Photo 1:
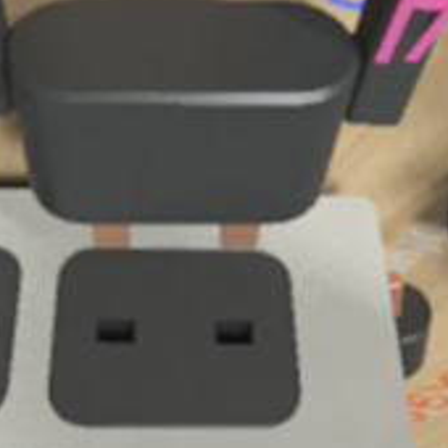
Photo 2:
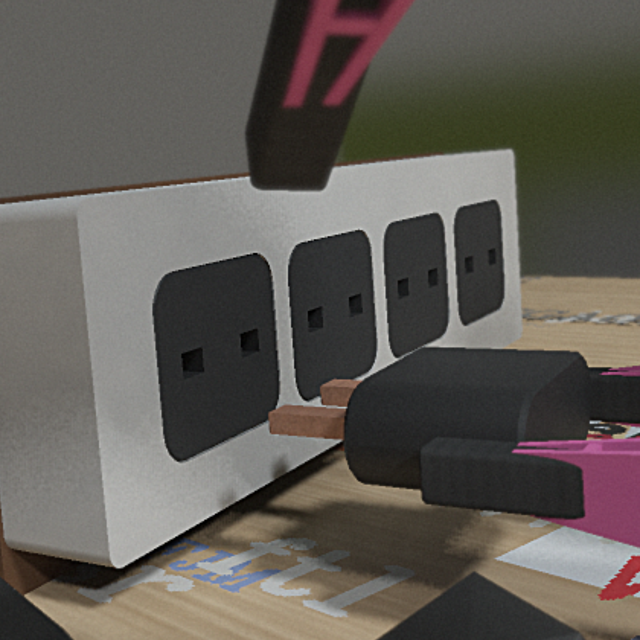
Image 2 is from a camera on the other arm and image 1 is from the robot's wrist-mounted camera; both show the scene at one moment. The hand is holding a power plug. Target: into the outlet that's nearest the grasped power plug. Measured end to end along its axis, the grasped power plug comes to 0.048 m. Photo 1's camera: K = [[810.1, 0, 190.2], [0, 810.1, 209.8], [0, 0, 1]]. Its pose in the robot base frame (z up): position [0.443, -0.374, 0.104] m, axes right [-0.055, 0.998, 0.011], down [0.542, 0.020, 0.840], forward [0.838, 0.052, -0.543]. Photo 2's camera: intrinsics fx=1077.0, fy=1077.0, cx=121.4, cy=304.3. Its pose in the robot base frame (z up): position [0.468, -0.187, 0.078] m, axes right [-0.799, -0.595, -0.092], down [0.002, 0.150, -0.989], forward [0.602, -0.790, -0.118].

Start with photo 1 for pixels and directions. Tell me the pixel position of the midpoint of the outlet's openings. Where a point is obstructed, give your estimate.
(175, 331)
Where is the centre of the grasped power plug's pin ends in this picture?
(175, 239)
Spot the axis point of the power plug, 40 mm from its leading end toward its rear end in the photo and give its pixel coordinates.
(181, 85)
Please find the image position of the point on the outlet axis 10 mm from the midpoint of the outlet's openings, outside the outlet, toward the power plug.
(177, 307)
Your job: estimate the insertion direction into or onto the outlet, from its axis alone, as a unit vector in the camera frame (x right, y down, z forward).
[-0.05, 0.54, 0.84]
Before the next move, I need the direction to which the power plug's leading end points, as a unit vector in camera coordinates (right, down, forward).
[-0.04, 0.55, 0.83]
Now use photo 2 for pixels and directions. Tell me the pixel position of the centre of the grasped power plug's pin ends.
(301, 404)
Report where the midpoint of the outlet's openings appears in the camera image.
(222, 352)
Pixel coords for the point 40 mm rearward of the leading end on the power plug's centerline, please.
(513, 418)
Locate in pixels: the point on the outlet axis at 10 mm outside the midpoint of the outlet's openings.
(266, 353)
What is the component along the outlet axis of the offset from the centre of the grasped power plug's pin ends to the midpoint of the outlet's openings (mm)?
16.6 mm
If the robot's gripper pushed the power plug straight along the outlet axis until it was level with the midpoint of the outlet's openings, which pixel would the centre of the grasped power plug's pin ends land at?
(228, 400)
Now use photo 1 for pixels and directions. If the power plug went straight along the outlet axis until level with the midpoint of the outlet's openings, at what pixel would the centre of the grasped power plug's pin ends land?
(172, 283)
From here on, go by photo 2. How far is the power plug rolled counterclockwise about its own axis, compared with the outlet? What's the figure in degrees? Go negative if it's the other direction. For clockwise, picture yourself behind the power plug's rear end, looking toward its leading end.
1
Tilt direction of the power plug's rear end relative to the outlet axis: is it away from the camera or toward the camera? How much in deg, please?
away, 1°
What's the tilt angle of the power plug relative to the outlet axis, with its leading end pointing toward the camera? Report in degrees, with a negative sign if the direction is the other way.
1
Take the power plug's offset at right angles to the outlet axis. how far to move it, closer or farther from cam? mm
closer, 2.8 mm
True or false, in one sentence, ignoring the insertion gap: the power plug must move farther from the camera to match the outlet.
False, it must not move farther from the camera.
